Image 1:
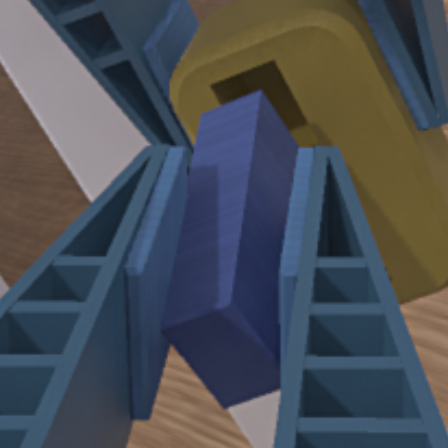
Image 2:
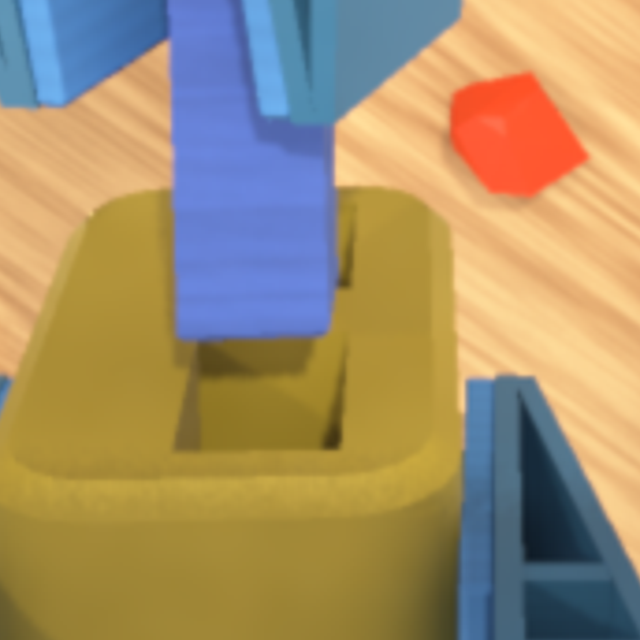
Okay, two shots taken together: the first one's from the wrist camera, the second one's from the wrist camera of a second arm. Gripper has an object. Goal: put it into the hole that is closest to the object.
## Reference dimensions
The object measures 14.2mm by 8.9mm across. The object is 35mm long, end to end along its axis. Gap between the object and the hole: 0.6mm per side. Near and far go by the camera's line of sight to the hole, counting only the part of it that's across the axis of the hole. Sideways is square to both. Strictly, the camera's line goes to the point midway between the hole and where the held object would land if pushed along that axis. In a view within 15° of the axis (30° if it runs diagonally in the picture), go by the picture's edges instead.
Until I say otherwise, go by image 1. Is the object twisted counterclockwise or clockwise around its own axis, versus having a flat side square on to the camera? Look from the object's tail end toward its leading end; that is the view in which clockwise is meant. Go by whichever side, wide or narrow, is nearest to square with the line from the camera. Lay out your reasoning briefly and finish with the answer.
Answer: Across its leading end, its midline runs from (228, 150) to (287, 126)
Square to the camera, that would run from (224, 134) to (291, 142)
So it's rolled about 35° counterclockwise
Answer: counterclockwise
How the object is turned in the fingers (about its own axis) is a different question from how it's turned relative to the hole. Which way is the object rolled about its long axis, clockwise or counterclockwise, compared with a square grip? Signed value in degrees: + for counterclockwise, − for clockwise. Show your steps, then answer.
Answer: Across its leading end, its midline runs from (228, 150) to (287, 126)
Square in the fingers, that would run from (224, 138) to (291, 138)
So it's rolled about 27° counterclockwise
Answer: 27
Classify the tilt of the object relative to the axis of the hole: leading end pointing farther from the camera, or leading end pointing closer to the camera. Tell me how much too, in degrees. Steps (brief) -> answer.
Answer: If it were straight, the object would be seen about 33° from end-on
It's seen about 41° from end-on
Its tail end leans 41 - 33 = 8° farther from the camera, so its leading end points closer to the camera
Answer: closer, 8°
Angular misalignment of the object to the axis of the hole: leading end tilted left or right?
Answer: left
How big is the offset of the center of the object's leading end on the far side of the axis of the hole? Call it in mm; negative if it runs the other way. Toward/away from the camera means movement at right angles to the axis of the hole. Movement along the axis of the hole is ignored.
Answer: -0.2
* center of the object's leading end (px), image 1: (257, 138)
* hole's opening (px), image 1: (267, 119)
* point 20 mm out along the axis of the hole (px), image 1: (234, 202)
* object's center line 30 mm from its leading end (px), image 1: (232, 321)
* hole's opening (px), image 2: (265, 388)
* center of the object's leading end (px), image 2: (262, 310)
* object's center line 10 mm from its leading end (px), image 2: (258, 150)
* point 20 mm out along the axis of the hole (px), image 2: (257, 88)
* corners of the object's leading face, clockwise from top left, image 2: (202, 285), (338, 280), (329, 337), (177, 342)
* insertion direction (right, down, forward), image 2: [0.00, 0.97, 0.22]
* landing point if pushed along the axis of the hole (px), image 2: (264, 391)
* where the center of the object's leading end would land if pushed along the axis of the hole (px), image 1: (266, 117)
